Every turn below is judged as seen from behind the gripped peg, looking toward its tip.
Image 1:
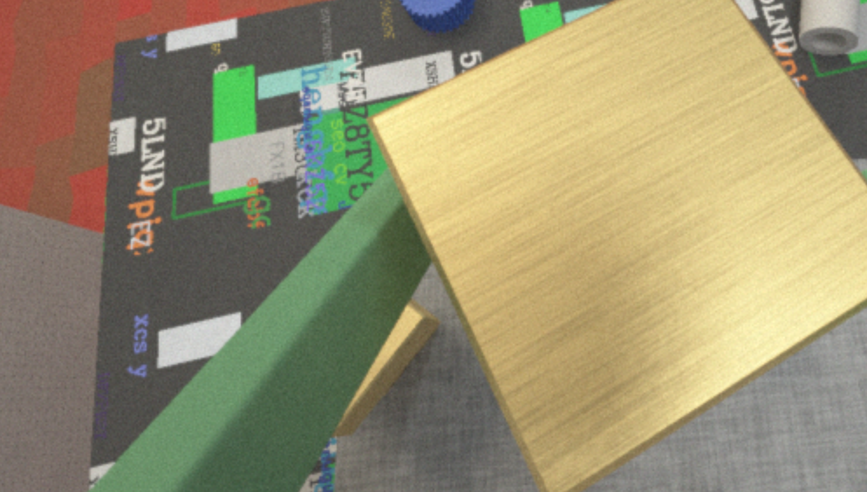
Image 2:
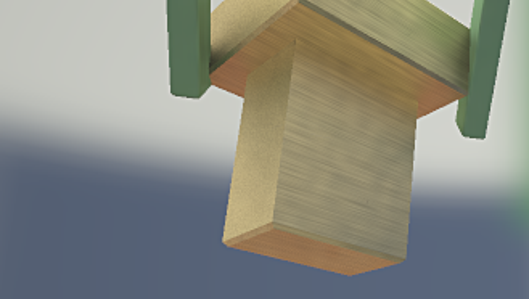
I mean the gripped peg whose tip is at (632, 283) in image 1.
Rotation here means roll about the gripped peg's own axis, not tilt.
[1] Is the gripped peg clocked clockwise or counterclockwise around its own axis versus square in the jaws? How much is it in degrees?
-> counterclockwise, 31°
